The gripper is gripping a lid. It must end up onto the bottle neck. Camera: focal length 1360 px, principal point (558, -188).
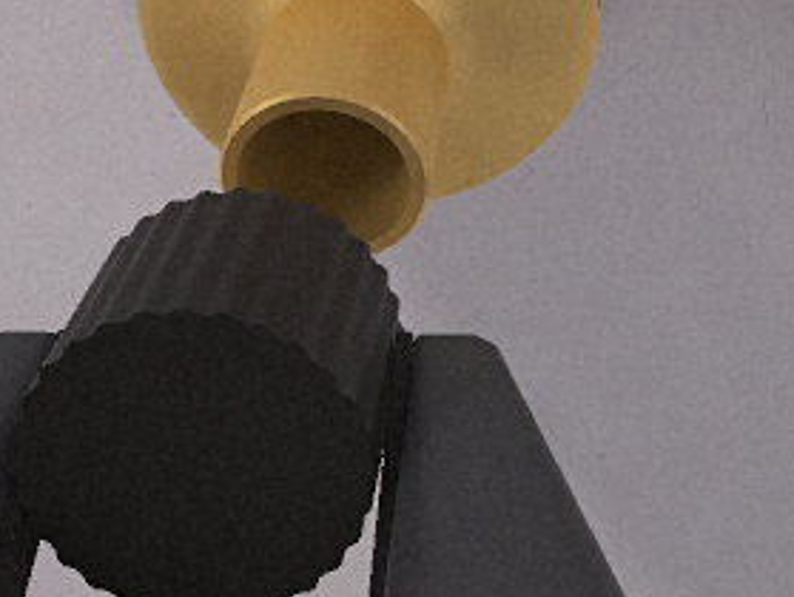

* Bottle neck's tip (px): (323, 181)
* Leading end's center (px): (247, 329)
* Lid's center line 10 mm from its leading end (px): (203, 442)
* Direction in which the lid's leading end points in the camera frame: [0.01, -0.24, 0.97]
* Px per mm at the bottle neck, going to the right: 14.9
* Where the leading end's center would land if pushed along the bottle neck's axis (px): (283, 210)
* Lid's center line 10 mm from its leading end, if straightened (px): (205, 467)
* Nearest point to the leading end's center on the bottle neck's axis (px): (292, 298)
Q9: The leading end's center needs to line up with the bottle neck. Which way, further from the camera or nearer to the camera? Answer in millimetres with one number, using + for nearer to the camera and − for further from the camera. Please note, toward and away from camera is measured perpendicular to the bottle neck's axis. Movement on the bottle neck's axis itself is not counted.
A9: 3.2
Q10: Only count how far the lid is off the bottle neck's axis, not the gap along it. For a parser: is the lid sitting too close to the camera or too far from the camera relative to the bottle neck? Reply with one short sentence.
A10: It is too far from the camera.
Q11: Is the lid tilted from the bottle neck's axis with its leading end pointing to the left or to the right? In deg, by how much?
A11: 3 degrees right
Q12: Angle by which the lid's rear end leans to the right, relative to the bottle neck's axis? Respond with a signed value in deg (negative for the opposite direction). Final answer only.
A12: -3
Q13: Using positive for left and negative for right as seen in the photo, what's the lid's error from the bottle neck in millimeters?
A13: +2.1 mm
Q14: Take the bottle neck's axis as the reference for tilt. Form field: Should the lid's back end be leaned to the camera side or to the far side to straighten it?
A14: The back end should be leaned 9° to the far side.
